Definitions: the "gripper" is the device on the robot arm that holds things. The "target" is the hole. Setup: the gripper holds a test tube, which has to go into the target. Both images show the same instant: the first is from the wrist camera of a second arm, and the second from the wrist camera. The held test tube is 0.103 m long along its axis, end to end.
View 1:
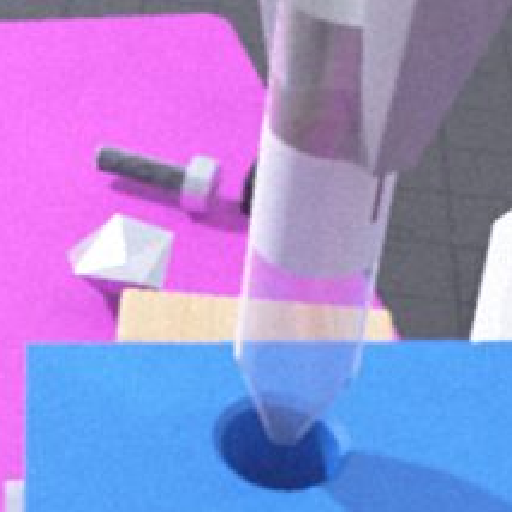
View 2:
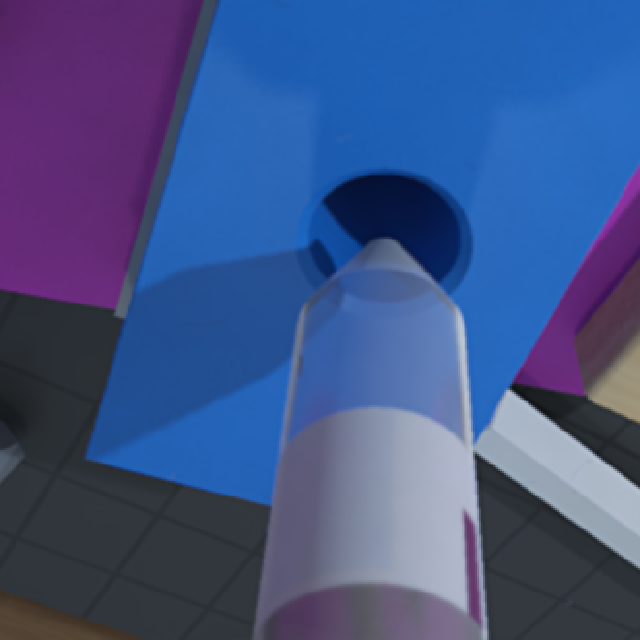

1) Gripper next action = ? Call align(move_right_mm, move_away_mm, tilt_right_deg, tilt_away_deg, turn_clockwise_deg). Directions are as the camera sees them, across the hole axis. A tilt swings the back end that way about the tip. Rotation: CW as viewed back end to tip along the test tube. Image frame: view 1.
align(-0.3, 0.0, 0, 0, 0)
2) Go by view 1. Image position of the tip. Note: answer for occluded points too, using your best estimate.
[283, 434]
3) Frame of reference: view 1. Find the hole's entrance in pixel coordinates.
[281, 440]
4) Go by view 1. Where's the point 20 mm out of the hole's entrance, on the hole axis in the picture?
[293, 370]
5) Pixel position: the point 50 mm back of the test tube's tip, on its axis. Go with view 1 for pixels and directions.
[314, 245]
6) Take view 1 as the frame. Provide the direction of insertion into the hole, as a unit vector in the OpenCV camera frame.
[-0.08, 0.82, 0.57]
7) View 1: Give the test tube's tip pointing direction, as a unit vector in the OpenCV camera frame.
[-0.08, 0.82, 0.57]
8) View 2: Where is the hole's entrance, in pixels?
[384, 247]
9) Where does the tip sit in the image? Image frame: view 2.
[383, 254]
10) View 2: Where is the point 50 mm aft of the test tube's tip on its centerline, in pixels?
[376, 472]
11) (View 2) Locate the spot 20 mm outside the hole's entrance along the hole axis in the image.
[382, 319]
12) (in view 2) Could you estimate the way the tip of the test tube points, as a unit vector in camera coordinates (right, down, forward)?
[-0.03, -0.61, 0.79]
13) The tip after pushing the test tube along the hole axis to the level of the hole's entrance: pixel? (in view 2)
[383, 248]
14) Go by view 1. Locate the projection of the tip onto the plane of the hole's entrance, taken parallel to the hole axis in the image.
[282, 440]
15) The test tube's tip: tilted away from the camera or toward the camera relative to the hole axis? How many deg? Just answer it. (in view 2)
0°
